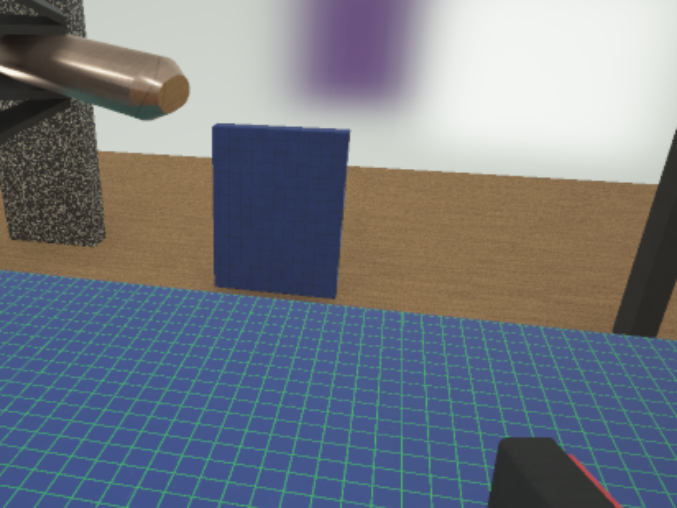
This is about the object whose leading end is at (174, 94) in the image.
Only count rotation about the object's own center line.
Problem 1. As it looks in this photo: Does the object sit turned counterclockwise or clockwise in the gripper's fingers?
Counterclockwise

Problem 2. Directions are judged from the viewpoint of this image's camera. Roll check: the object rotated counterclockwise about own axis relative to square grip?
Yes
